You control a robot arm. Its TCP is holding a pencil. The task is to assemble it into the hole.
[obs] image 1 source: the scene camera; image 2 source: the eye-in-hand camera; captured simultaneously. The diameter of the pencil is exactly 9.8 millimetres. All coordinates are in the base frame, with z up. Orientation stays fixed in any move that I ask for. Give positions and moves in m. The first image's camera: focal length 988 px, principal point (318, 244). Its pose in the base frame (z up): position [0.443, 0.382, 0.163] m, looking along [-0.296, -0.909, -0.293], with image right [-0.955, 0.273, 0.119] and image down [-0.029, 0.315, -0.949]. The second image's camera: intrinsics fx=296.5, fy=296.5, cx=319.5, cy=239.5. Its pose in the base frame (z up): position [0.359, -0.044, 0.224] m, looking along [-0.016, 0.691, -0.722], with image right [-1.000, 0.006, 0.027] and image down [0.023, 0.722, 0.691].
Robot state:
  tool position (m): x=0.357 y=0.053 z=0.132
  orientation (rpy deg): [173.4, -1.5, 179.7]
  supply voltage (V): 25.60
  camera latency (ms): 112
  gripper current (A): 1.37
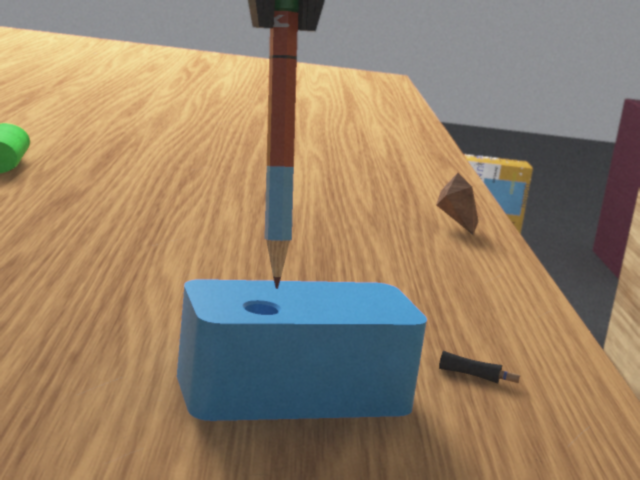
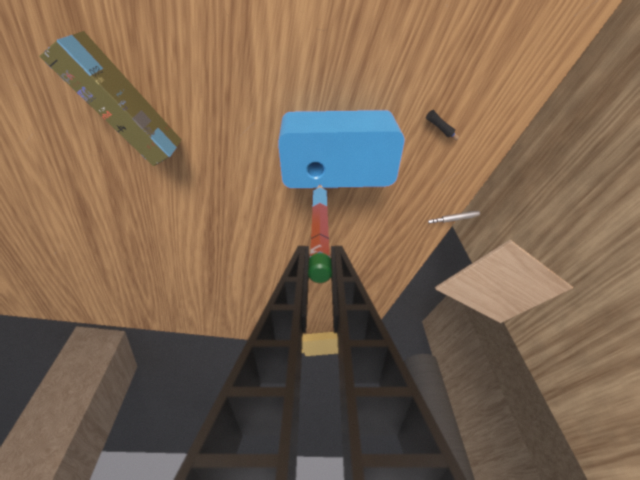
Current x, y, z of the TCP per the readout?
x=0.357 y=0.053 z=0.132
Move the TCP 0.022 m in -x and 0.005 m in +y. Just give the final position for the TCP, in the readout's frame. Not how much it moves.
x=0.335 y=0.058 z=0.132
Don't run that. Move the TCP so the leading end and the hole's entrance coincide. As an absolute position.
x=0.360 y=0.047 z=0.122
